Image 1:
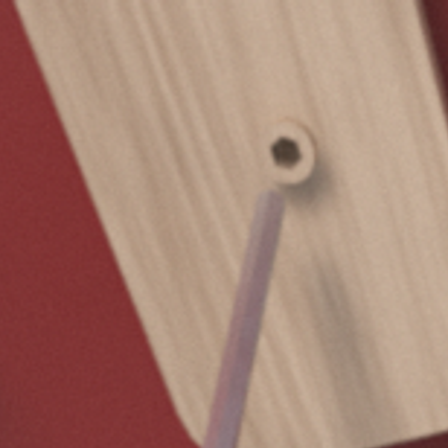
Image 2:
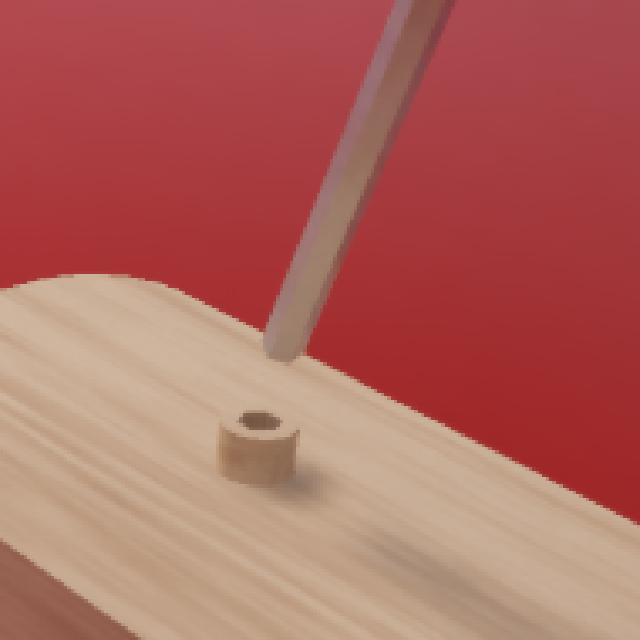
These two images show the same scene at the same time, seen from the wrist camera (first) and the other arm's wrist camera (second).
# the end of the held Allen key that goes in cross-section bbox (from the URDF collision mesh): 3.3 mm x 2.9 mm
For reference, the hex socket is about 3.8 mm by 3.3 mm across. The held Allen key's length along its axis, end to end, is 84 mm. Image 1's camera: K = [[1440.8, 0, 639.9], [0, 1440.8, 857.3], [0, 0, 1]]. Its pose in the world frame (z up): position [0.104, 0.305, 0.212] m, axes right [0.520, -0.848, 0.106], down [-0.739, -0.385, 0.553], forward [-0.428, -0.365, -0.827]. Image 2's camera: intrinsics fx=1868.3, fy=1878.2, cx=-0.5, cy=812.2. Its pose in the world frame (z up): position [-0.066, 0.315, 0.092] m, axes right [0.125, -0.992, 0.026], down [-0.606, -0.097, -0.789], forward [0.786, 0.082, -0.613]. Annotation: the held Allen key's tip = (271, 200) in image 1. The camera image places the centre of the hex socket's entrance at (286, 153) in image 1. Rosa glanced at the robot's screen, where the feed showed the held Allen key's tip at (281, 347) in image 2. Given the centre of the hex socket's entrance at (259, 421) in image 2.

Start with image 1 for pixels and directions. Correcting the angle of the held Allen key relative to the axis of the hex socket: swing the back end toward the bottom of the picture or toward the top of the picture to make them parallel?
Up

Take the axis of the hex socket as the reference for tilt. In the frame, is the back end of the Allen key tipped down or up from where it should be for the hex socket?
down
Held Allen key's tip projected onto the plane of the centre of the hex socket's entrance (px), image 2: (269, 444)
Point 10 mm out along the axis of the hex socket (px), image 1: (277, 166)
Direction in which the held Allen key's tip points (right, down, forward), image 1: [0.03, -0.89, 0.46]
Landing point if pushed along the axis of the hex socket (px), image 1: (279, 188)
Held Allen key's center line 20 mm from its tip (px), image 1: (244, 329)

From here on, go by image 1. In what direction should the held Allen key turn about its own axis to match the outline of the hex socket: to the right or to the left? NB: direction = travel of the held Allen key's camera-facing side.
Left

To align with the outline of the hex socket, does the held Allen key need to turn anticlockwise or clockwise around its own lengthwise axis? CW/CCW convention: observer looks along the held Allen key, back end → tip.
Anticlockwise
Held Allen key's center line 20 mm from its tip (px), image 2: (359, 161)
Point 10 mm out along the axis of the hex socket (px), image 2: (274, 300)

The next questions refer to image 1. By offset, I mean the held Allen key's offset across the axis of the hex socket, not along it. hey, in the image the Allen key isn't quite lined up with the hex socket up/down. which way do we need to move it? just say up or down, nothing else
up

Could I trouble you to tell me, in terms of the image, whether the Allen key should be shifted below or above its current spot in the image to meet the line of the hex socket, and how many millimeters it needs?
Above, 3.7 mm
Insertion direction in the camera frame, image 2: [-0.03, 0.79, 0.61]

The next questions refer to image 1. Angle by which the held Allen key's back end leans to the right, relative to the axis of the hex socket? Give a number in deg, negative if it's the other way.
-6.8

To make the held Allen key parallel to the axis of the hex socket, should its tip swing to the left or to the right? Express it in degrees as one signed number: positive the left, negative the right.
+6.8

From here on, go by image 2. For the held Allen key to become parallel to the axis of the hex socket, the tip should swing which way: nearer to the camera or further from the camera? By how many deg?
Nearer, 28.5°

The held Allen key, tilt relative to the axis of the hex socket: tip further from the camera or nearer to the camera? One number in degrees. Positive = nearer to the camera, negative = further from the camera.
-28.5
